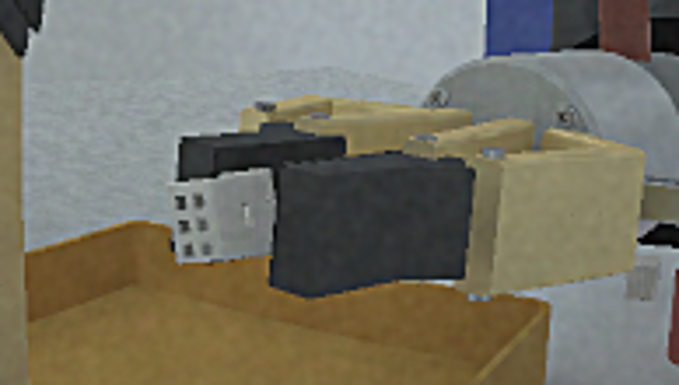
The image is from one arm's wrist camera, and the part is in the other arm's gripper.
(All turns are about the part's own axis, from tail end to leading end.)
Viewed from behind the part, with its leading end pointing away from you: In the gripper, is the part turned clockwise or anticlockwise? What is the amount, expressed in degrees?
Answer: Clockwise, 19°
